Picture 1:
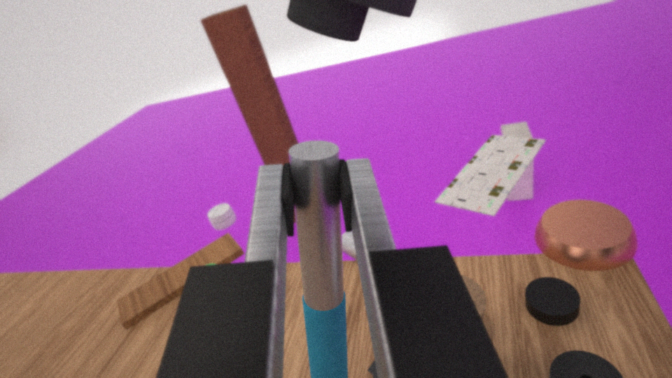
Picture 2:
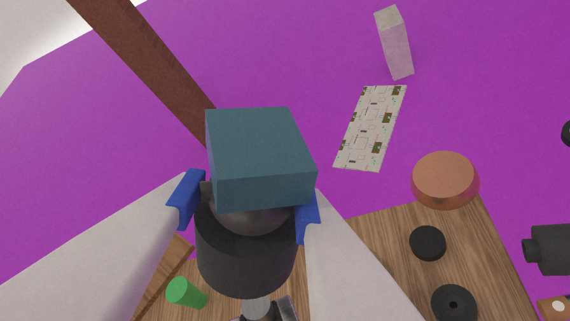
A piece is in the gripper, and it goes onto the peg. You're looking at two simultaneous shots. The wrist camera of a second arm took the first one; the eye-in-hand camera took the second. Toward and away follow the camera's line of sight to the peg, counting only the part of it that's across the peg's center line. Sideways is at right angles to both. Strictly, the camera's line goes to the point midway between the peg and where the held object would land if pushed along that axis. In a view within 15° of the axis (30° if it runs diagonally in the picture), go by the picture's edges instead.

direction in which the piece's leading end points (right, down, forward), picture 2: [-0.13, 0.75, 0.65]
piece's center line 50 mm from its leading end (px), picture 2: (252, 191)
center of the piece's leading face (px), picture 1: (323, 28)
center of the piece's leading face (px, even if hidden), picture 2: (245, 265)
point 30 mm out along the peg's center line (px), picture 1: (307, 51)
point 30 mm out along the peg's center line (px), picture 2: (239, 276)
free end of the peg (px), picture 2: (255, 304)
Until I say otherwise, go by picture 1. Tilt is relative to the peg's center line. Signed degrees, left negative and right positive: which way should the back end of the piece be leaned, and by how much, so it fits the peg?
-19°
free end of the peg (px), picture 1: (313, 149)
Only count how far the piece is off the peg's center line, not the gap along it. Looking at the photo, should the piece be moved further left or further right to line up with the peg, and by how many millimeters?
Further left, 5 mm
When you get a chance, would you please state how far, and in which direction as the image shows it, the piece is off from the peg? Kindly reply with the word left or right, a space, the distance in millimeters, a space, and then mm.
right 5 mm
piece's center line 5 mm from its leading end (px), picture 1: (328, 9)
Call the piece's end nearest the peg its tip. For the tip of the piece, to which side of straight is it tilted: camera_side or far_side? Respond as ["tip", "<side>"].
["tip", "far_side"]
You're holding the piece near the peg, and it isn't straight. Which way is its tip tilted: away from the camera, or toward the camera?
away
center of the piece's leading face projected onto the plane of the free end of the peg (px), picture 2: (264, 300)
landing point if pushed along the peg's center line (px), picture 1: (328, 148)
